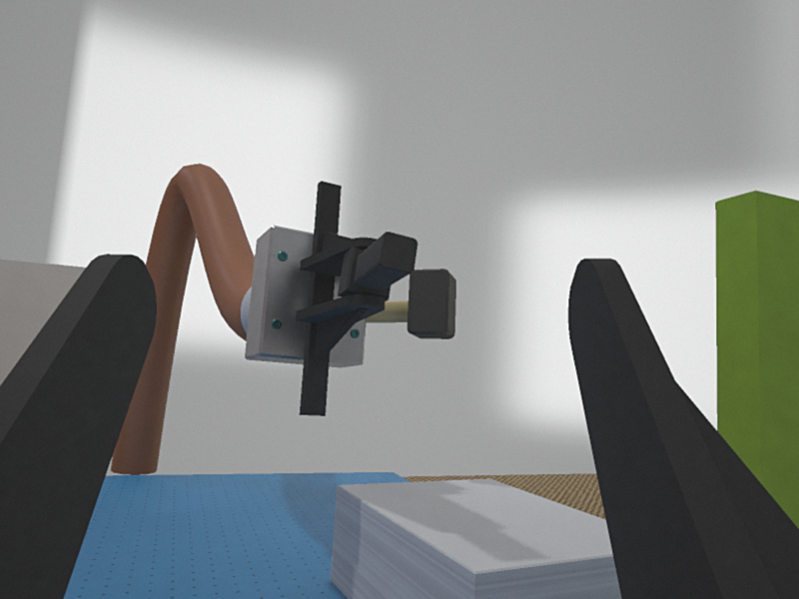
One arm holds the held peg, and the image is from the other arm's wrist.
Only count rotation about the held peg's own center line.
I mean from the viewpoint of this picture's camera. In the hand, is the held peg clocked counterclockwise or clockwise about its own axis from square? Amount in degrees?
Clockwise, 6°

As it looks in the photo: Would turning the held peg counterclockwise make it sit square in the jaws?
Yes
